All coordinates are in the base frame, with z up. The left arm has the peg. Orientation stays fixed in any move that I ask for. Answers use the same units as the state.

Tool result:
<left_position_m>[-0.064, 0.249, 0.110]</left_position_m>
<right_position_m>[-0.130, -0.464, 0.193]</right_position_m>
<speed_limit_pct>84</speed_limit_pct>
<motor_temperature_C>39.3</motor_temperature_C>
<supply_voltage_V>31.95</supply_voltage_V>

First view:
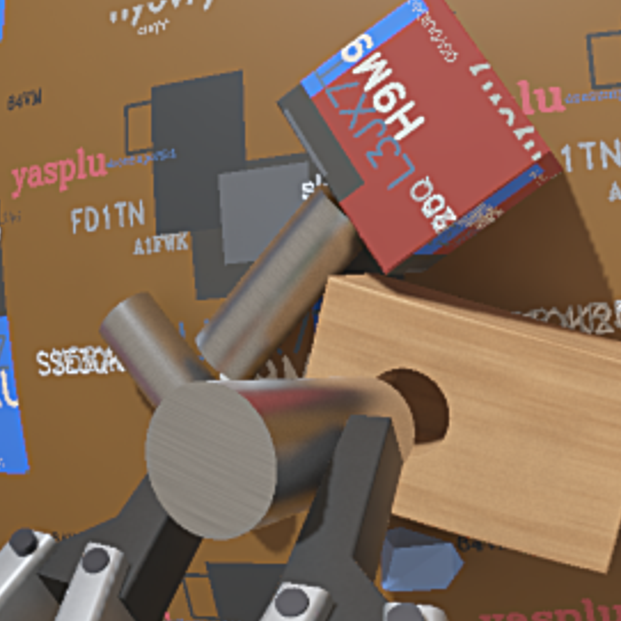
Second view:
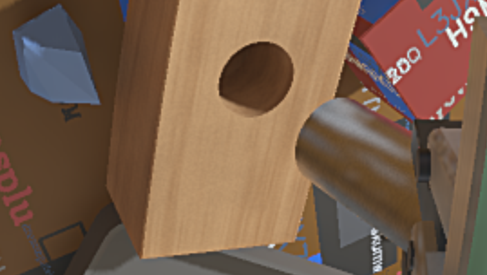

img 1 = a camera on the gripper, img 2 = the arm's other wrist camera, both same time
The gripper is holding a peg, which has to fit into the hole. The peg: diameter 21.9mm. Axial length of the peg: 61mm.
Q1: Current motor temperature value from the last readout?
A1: 39.3 C

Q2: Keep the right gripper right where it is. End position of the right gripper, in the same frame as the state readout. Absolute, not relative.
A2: [-0.130, -0.464, 0.193]
